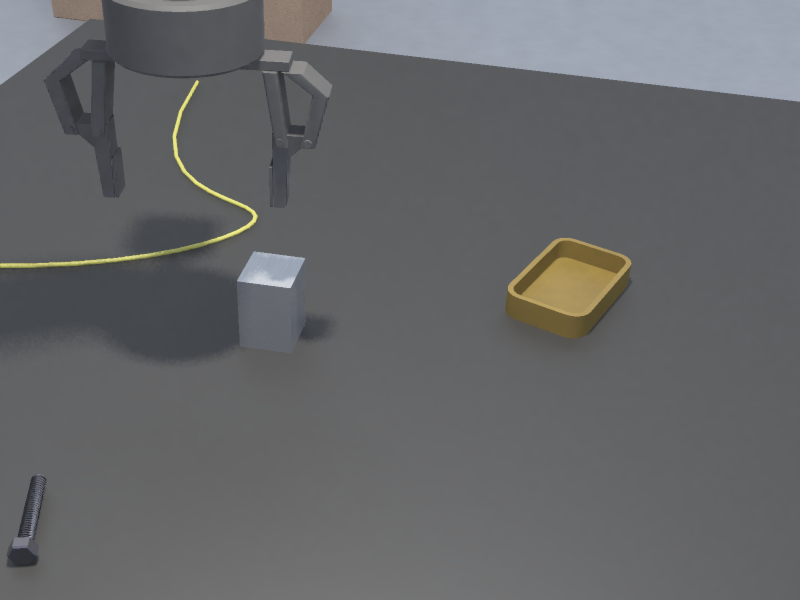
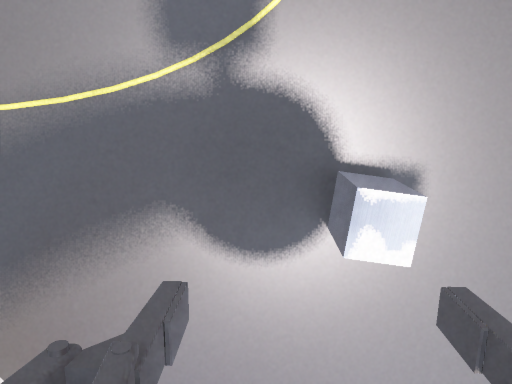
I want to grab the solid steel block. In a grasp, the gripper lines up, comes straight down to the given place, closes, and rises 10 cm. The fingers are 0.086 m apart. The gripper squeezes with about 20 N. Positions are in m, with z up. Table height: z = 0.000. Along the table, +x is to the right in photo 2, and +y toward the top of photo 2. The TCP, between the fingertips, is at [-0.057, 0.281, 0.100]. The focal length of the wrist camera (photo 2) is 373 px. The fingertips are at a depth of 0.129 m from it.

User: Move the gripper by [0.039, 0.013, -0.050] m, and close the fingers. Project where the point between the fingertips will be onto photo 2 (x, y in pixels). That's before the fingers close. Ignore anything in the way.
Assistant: [383, 225]

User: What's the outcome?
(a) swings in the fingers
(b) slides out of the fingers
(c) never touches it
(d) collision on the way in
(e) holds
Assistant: c
